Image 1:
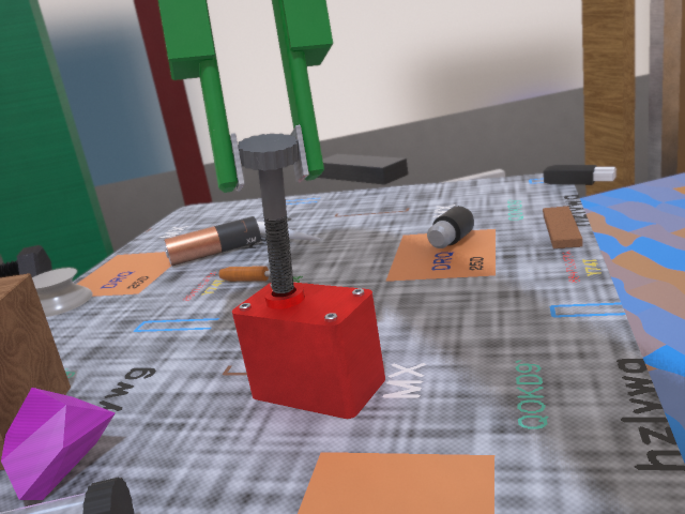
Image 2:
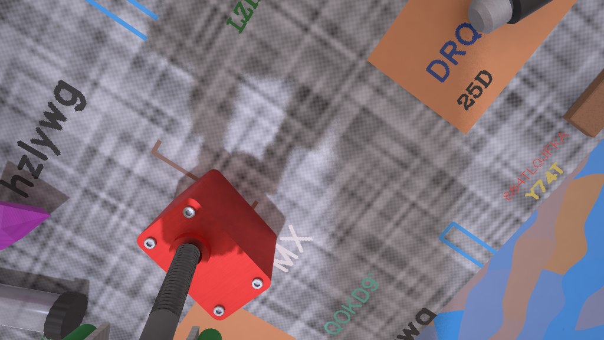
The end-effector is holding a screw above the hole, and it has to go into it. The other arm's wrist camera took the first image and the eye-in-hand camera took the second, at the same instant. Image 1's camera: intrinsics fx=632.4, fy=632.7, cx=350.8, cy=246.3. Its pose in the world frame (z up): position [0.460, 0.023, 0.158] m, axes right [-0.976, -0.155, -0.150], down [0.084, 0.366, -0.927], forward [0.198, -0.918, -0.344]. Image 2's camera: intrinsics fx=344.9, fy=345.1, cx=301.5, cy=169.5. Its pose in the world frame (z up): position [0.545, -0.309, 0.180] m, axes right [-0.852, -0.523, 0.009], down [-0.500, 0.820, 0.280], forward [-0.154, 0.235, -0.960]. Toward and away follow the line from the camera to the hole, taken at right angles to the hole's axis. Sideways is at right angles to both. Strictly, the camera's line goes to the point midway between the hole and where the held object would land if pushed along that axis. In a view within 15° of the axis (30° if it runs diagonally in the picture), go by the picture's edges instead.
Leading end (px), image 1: [283, 288]
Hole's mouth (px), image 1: [283, 291]
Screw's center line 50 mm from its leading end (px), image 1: [271, 182]
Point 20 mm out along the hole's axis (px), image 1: [275, 249]
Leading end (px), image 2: [188, 252]
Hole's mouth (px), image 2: [188, 255]
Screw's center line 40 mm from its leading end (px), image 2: [158, 332]
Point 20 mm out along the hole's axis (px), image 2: [172, 282]
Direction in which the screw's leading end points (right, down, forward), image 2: [-0.06, -0.42, 0.90]
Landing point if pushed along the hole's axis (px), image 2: [189, 251]
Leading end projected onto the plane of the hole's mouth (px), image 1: [283, 290]
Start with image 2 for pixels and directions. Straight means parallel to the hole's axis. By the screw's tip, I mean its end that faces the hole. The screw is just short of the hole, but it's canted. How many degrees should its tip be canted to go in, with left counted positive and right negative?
-7.2°
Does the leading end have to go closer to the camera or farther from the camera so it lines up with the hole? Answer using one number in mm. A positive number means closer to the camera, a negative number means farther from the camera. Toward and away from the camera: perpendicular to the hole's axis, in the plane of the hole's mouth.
-1.7
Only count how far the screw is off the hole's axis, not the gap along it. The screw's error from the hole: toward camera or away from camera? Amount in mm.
Toward camera, 1.7 mm.
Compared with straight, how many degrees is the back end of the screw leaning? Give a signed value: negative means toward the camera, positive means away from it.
+5.9°
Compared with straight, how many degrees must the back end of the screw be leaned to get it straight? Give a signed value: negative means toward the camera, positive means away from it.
-5.9°
